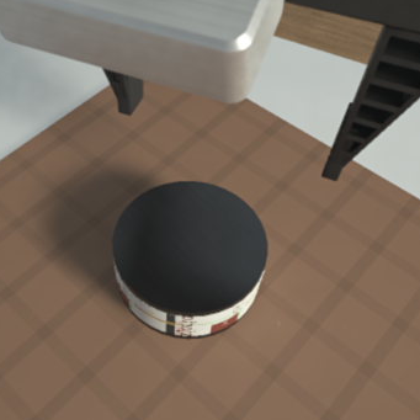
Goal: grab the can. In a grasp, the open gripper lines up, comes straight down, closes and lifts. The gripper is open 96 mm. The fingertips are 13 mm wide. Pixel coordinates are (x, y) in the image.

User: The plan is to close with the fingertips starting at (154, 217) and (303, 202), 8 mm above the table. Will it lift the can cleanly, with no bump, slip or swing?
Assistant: No.
